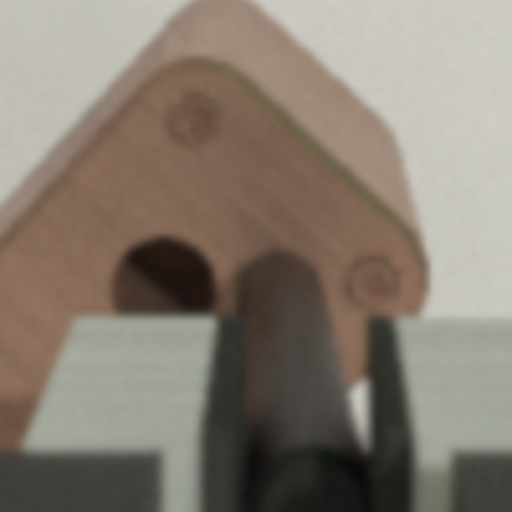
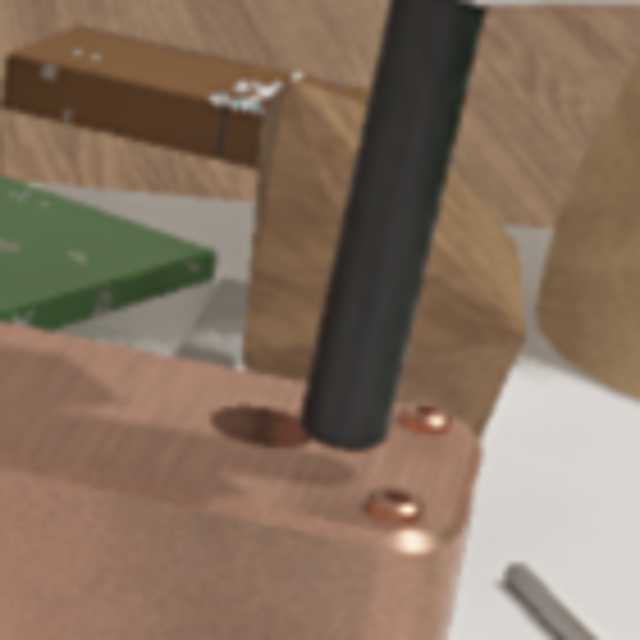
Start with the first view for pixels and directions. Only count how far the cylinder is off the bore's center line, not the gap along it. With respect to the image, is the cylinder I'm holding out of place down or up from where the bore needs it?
up

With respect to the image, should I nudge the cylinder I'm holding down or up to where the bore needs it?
down

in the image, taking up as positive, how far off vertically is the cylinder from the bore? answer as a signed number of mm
+1 mm

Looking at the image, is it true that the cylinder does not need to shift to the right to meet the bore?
Yes

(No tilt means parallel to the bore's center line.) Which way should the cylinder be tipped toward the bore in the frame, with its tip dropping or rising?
rising

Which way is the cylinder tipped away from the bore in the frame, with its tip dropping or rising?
dropping

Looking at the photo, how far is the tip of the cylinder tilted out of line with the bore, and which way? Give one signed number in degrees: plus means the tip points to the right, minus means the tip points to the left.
-2.8°
